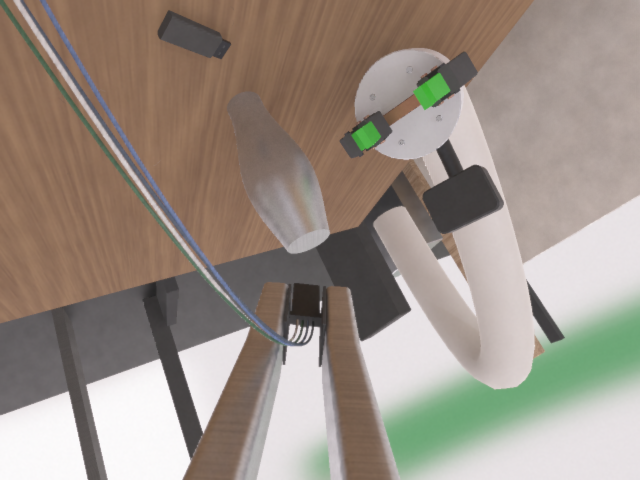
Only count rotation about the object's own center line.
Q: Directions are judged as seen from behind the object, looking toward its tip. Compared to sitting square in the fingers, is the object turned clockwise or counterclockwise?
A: Clockwise
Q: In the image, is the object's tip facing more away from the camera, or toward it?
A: Away
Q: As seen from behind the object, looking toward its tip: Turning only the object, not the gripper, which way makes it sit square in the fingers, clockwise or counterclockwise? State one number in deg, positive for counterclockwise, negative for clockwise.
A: +4.4
